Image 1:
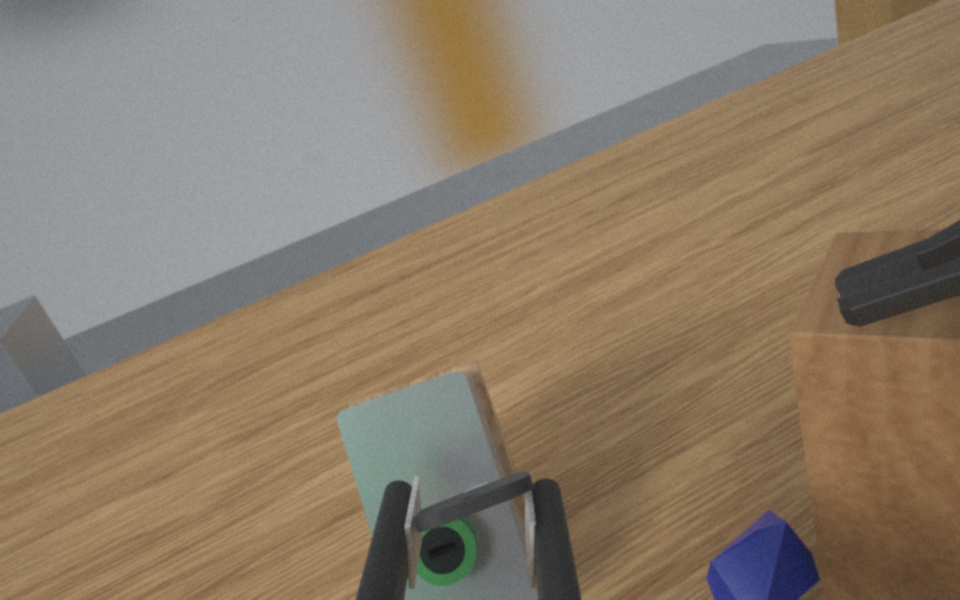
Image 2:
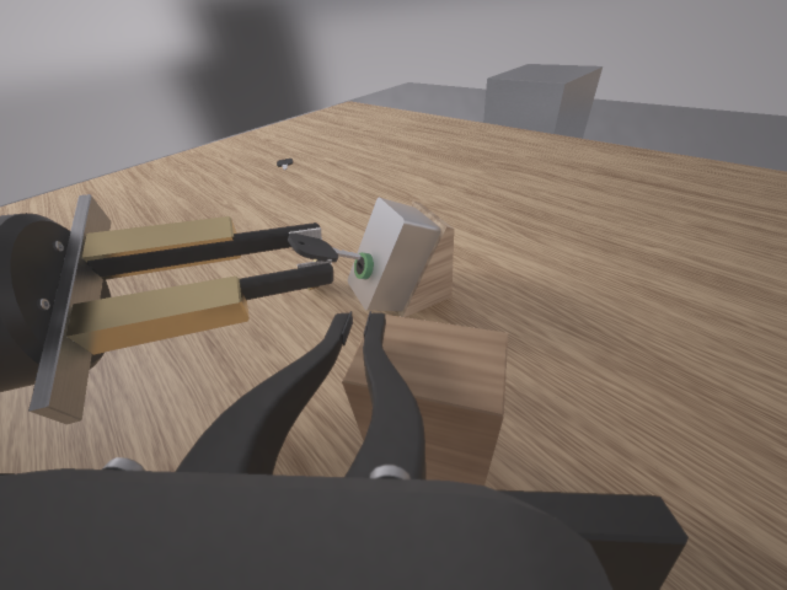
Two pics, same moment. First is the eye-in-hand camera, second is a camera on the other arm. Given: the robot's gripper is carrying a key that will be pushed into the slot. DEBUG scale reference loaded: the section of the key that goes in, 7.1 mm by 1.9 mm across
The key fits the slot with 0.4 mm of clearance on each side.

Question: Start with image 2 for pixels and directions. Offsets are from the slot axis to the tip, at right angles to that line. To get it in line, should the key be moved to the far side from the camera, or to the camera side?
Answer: To the far side from the camera, 21 mm.

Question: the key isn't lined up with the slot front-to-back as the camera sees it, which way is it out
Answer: forward, toward the camera

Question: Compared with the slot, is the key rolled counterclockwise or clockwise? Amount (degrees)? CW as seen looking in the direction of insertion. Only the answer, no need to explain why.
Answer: 1° counterclockwise

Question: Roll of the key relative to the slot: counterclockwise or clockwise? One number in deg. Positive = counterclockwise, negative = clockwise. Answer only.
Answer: 1

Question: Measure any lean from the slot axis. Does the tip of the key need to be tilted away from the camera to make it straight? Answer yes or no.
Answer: no

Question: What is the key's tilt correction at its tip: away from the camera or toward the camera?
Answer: The tip needs 6° toward the camera.

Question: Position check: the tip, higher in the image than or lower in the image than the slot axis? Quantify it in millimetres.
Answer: 6 mm higher

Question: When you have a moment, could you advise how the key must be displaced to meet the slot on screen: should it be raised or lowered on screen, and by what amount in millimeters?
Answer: Lowered, 6 mm

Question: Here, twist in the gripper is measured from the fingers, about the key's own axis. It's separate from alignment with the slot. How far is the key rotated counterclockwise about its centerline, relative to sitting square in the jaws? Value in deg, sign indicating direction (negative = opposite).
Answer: 19

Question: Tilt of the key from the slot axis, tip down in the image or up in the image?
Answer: down

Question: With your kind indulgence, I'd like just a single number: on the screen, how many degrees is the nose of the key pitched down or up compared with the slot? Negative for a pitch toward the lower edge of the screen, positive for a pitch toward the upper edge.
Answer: -2°
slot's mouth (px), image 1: x=442, y=550
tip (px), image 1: x=476, y=489
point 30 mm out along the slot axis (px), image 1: x=428, y=583
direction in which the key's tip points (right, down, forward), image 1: [0.01, 0.21, 0.98]
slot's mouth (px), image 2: x=360, y=265
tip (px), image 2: x=360, y=256
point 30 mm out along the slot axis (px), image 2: x=321, y=260
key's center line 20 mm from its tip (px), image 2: x=332, y=251
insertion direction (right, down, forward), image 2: [0.82, 0.06, 0.58]
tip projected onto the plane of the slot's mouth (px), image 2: x=376, y=258
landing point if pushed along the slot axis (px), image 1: x=478, y=481
